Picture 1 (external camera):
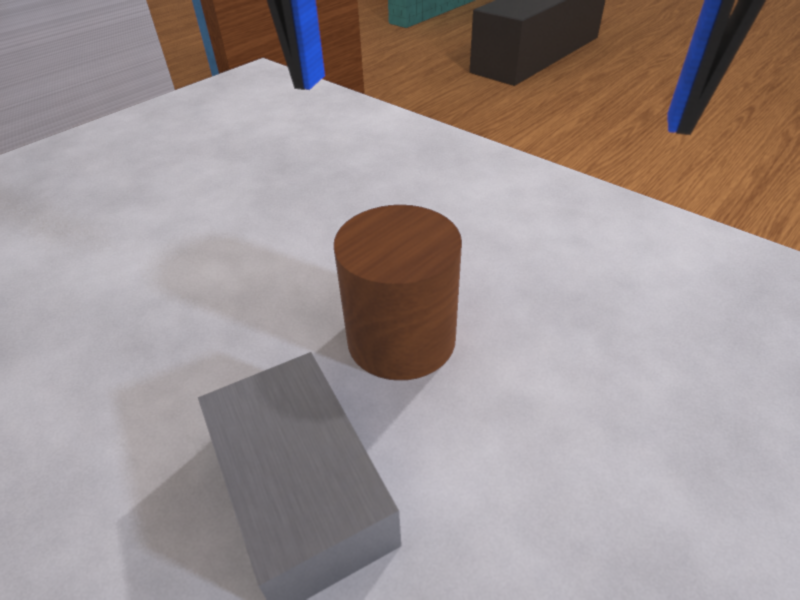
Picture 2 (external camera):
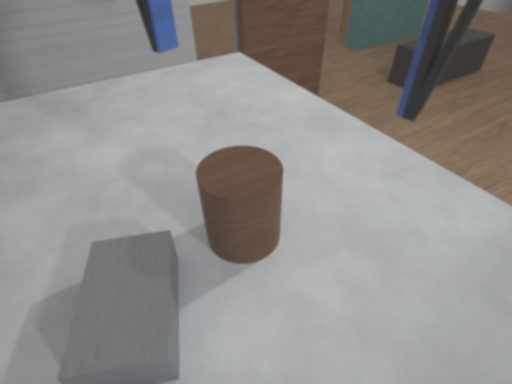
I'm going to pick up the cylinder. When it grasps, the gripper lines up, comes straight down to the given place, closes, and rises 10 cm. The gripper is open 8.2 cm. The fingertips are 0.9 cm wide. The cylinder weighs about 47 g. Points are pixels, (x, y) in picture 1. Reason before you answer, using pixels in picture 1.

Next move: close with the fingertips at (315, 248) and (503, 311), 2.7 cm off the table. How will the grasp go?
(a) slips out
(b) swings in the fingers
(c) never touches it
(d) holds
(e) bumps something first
Way in: clear.
The fingers overlap it by 2.3 cm from their tips.
Width at the pads: 4.4 cm
Once gripped, the pads press on it about 10° from head-on.
Weight: about 47 g
Center of mass: (399, 293), 0.6 cm horizontally from the middle of where it's gripped
The pads can hold that.
Answer: d
